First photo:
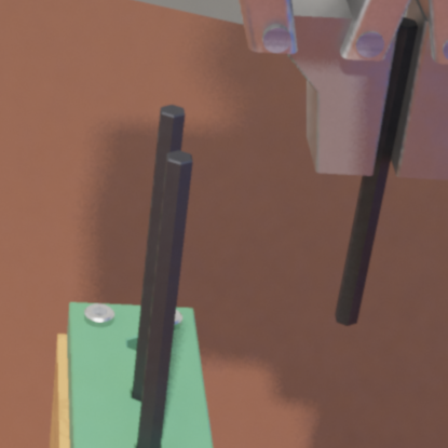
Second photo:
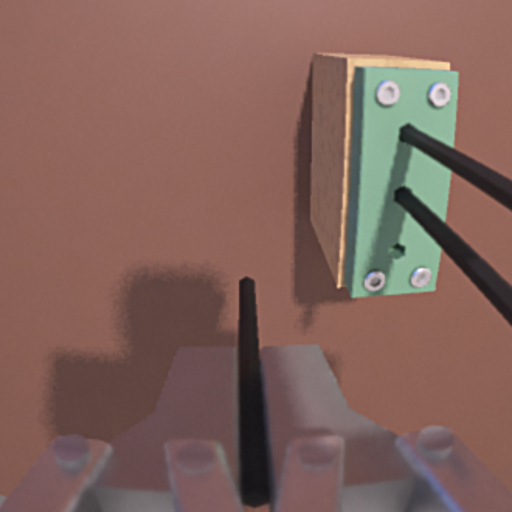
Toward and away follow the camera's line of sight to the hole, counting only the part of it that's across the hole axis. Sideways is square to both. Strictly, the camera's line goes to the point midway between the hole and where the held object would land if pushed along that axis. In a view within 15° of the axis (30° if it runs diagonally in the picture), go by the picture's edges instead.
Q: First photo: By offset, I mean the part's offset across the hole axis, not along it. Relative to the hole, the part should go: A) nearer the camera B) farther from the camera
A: A
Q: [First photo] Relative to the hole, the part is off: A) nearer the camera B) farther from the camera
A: B
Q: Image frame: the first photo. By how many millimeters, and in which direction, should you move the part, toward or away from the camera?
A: 11.6 mm toward the camera
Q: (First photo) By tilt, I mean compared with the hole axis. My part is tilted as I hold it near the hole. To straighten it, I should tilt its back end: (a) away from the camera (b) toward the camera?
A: a
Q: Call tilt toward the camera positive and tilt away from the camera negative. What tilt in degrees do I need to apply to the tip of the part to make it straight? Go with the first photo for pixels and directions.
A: +3°
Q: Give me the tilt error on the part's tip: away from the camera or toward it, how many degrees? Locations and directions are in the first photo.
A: Away from the camera, 3°
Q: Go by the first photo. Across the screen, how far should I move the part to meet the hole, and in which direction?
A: 37.0 mm to the left
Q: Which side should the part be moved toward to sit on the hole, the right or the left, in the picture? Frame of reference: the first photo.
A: left
